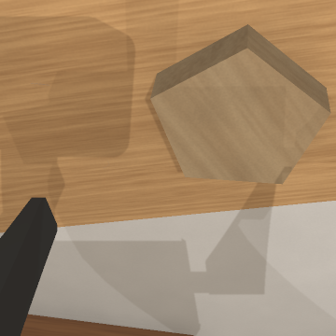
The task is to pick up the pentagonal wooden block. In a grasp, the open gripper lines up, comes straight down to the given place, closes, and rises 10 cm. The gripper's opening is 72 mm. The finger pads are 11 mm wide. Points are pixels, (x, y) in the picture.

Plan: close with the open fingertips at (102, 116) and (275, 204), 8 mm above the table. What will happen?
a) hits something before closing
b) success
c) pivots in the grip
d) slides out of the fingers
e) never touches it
d
